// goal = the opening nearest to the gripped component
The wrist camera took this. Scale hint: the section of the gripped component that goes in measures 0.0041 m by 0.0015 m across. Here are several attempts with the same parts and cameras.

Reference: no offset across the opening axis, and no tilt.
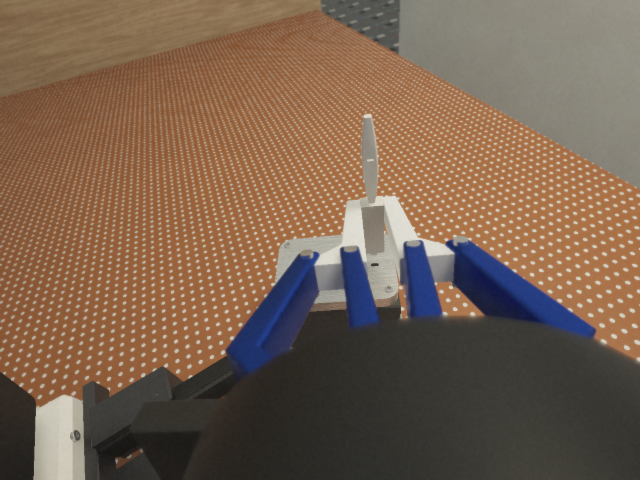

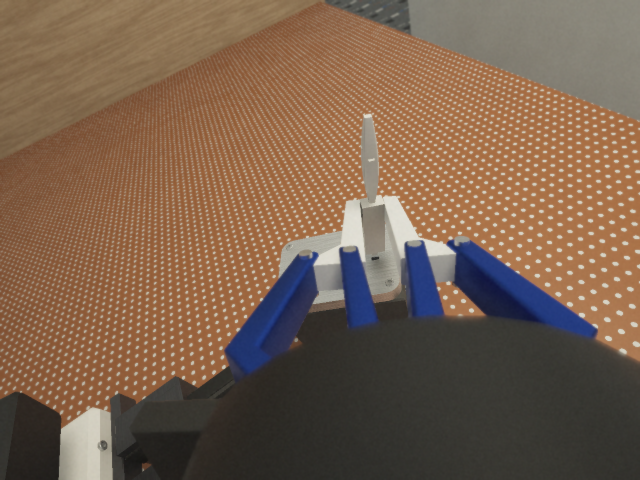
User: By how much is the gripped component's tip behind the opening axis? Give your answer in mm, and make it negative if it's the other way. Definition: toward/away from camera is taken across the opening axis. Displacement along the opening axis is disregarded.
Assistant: 1.1
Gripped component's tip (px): x=374, y=254
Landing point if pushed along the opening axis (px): x=374, y=256

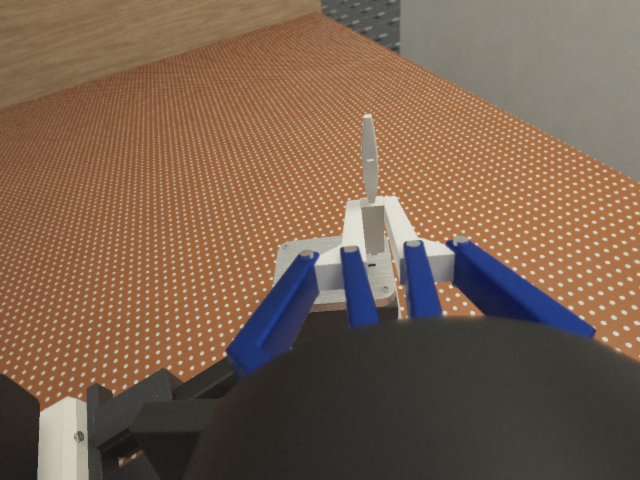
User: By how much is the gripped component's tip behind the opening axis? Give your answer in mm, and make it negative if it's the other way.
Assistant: -0.5
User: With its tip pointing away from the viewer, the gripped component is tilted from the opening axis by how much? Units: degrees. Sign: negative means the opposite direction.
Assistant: 0
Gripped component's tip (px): x=374, y=254
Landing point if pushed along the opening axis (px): x=375, y=265

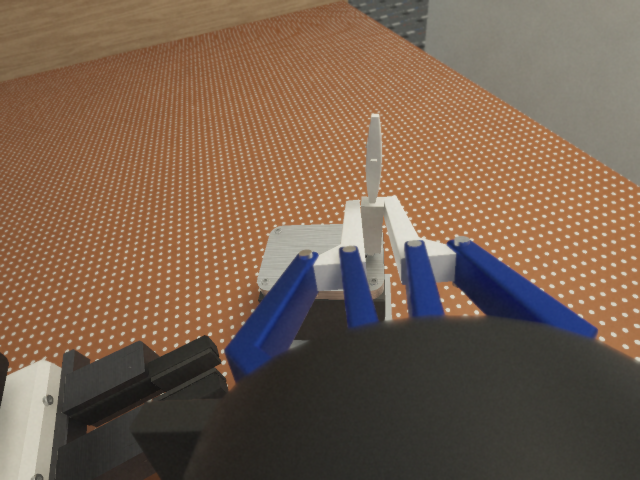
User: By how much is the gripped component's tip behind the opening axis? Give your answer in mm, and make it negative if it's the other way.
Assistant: -0.1
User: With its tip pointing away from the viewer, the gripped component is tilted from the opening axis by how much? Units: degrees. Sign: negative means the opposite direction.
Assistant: 0
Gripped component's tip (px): x=370, y=254
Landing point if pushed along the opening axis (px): x=370, y=256

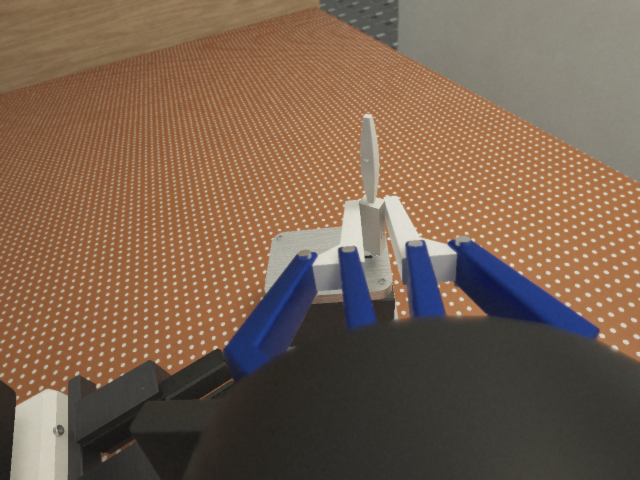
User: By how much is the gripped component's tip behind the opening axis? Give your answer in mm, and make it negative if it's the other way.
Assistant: -0.7
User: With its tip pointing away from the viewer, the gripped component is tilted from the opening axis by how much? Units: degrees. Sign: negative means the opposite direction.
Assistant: 0
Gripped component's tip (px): x=374, y=254
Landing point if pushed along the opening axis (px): x=374, y=257
